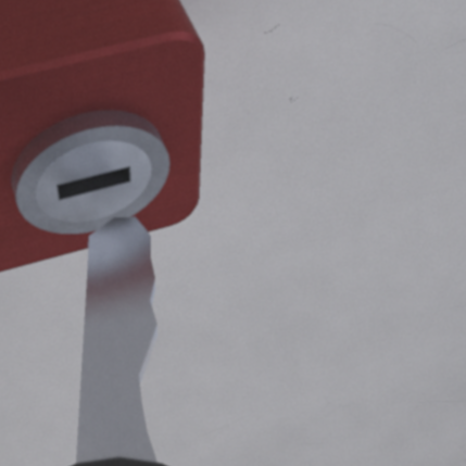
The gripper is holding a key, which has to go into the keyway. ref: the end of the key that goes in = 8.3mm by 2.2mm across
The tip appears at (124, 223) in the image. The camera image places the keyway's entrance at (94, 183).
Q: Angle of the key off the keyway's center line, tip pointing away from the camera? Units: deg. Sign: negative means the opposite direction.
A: 9
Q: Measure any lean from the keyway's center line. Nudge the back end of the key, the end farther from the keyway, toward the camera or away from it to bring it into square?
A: Away from it
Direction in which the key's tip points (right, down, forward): [0.01, -0.70, 0.72]
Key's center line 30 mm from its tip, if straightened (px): (211, 452)
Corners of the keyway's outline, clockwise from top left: (56, 184), (130, 165), (131, 181), (58, 200)
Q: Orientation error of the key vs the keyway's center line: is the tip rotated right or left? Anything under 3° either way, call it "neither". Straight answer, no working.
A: Right
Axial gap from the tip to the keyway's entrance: 3.7 mm
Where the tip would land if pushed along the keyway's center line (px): (116, 200)
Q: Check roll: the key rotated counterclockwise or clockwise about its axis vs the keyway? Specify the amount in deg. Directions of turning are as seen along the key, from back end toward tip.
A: Clockwise, 1°
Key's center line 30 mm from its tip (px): (120, 452)
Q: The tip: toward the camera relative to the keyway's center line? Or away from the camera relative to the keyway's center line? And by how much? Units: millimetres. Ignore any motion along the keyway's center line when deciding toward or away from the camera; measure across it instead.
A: Away, 4.7 mm
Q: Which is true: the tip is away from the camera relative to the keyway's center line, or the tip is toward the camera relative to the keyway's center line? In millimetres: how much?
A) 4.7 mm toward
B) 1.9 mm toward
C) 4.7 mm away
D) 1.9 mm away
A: C
